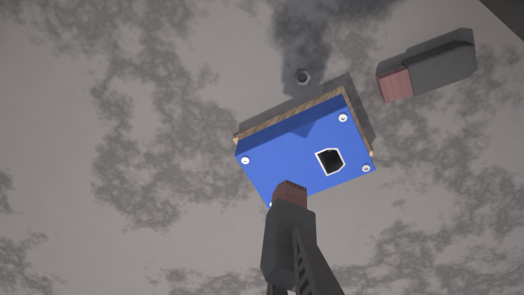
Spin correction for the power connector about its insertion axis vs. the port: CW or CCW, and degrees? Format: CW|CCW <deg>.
CW 38
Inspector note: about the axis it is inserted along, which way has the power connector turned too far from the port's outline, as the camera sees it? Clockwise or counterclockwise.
counterclockwise
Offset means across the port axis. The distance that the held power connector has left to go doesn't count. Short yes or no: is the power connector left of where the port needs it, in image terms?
Yes
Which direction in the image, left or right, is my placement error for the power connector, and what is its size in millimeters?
Left, 26.1 mm
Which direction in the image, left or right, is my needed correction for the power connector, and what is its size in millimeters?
Right, 26.1 mm
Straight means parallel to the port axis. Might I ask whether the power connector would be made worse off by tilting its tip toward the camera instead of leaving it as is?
Yes
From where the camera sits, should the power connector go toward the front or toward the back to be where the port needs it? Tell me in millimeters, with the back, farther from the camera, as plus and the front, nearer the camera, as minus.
+10.9 mm
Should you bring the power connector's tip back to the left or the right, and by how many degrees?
The left, 4°
